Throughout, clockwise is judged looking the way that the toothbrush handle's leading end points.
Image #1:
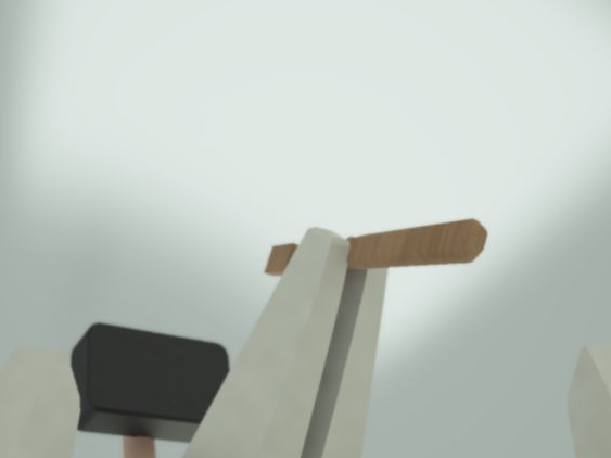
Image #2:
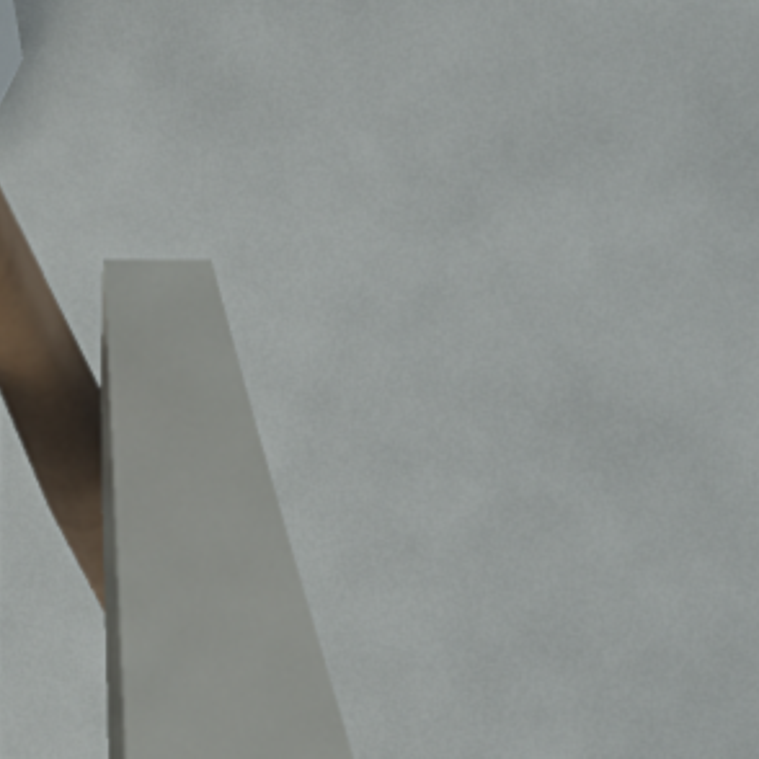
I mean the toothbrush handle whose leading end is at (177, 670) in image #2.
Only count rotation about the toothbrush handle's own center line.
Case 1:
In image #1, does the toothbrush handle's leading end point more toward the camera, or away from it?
toward
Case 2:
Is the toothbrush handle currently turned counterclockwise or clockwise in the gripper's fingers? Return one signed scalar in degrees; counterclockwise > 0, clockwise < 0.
8
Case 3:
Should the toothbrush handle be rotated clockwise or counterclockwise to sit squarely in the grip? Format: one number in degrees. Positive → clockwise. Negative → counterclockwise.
8
